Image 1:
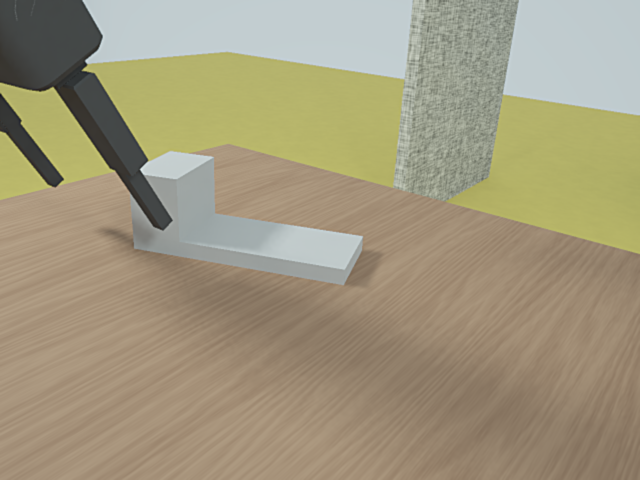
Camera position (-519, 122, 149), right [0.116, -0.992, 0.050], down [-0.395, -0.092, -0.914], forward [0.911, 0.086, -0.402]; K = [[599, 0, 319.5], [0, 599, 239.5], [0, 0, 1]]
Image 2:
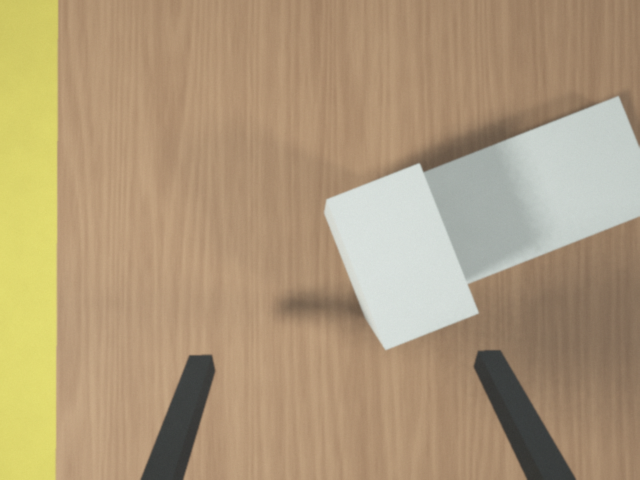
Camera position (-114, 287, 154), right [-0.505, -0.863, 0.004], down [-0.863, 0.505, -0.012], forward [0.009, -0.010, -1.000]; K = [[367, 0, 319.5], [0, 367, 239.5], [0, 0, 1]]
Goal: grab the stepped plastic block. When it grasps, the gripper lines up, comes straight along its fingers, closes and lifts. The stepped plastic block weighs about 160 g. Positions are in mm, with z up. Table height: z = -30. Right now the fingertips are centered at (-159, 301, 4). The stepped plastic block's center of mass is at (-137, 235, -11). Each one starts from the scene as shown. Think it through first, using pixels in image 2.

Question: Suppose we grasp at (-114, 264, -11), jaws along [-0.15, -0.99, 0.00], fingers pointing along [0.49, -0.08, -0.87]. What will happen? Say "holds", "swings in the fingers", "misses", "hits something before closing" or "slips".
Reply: Open fingertips: (252, 264) and (472, 177)
Their height above the table: 19 mm
Way in: clear.
The fingers overlap it by 44 mm from their tips.
Width at the pads: 34 mm
Once gripped, the pads press on it head-on.
Weight: about 160 g
Center of mass: (445, 229)
The pads can hold that.
Answer: holds

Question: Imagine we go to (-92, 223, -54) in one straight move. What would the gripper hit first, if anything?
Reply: Path of the gripper's tip: (344, 359) to (397, 155)
Height above the table: 34 mm to -24 mm
After 43 mm, a finger hits the stepped plastic block at (481, 273).
Answer: The stepped plastic block

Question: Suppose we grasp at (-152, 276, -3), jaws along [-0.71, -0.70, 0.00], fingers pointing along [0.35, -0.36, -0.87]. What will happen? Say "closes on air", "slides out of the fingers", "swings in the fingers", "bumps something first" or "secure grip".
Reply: Open fingertips: (265, 277) and (505, 342)
Their height above the table: 27 mm
Way in: clear.
The fingers overlap it by 27 mm from their tips.
They meet a corner or a slope.
That's too steep for friction to hold.
Answer: slides out of the fingers
